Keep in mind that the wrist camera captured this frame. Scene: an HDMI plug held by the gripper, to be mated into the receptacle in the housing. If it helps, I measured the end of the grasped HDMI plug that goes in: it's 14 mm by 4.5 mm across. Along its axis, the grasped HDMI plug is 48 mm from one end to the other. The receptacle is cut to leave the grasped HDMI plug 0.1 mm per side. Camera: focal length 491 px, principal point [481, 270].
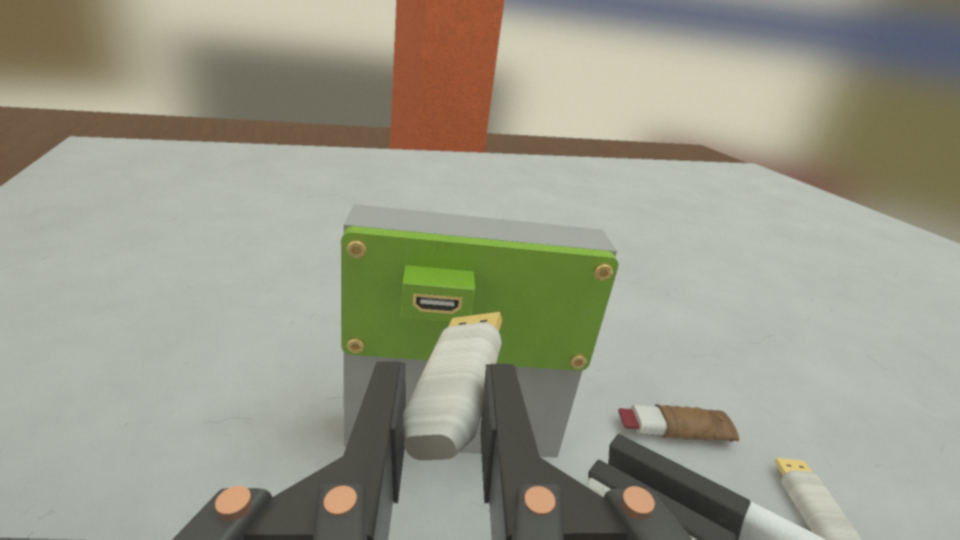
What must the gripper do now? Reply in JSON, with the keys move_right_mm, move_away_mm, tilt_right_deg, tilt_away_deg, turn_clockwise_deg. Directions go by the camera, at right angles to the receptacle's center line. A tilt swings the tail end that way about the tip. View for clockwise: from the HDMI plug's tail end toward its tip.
{"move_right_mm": -12.4, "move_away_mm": 9.1, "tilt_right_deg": 14, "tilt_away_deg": 2, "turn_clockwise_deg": 22}

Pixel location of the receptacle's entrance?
[437, 304]

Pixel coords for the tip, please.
[478, 321]

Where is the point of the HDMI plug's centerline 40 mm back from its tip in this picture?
[440, 419]

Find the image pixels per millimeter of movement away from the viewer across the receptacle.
2.5

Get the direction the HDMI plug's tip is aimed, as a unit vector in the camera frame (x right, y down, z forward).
[0.19, -0.43, 0.88]

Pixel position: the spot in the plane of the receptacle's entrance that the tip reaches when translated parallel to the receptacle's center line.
[474, 279]

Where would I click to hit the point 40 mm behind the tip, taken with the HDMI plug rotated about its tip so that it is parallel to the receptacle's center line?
[486, 428]
